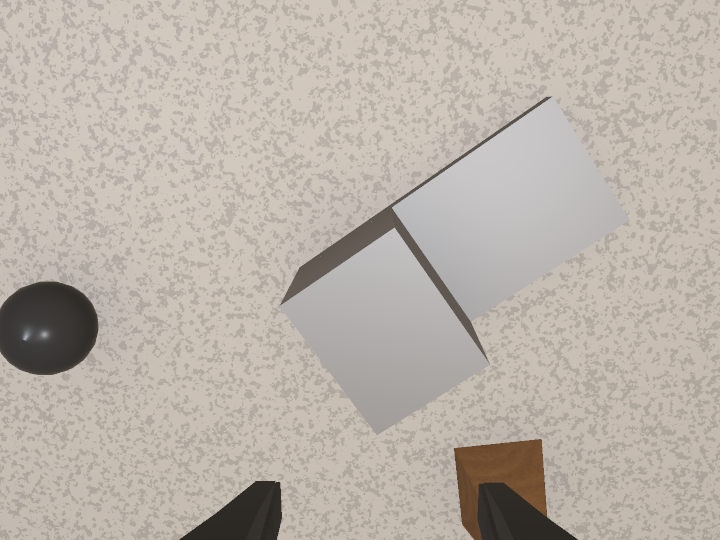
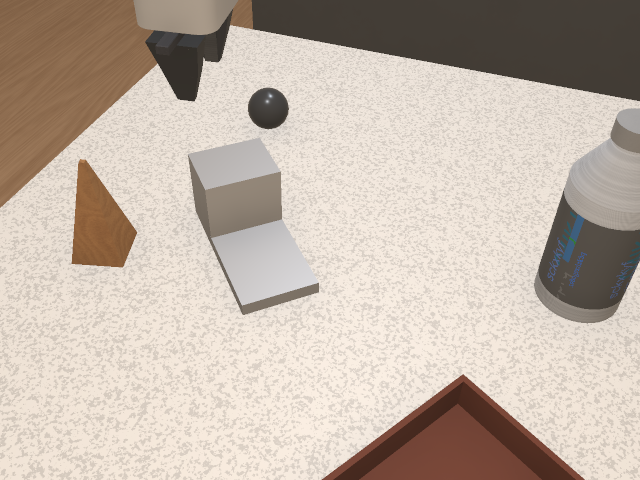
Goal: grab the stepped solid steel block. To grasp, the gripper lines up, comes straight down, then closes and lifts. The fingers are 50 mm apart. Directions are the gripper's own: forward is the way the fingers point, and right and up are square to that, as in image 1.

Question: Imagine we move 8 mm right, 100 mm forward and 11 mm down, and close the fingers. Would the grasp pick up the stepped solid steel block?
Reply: No
